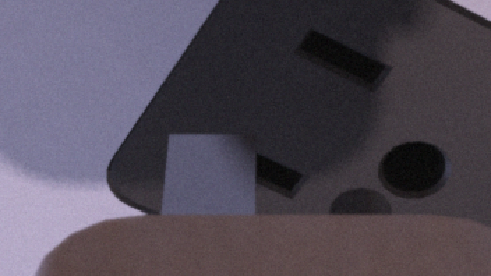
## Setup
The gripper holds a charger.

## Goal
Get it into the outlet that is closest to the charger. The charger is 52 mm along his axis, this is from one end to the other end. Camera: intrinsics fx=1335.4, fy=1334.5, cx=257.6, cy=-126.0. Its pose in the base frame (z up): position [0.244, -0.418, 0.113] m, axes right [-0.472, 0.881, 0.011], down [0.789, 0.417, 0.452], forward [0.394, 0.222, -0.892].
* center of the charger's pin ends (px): [281, 209]
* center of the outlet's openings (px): [355, 141]
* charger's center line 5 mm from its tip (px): [283, 253]
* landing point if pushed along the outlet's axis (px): [278, 132]
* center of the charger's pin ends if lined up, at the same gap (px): [364, 218]
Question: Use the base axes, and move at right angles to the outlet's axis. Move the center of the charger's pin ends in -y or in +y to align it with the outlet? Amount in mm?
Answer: 6 mm +y
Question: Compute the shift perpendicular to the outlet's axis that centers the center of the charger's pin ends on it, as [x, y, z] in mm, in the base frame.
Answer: [-2.1, 6.0, 0.0]
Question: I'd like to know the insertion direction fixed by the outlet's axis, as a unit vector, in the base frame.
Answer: [0.00, 0.00, -1.00]
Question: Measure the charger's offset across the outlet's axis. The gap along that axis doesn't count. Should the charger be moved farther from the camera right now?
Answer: Yes
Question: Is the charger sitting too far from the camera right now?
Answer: No
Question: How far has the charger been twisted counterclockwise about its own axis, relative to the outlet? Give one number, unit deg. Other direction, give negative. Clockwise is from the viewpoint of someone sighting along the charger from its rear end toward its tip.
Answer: 31
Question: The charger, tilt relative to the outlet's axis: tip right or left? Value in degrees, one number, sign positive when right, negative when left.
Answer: 0
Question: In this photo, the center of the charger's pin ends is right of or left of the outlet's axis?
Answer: left
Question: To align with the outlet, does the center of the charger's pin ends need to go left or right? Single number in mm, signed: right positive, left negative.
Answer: 6
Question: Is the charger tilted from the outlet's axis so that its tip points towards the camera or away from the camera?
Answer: away
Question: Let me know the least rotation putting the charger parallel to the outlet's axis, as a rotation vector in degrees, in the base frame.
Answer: [-2, 2, 0]
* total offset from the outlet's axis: 6 mm
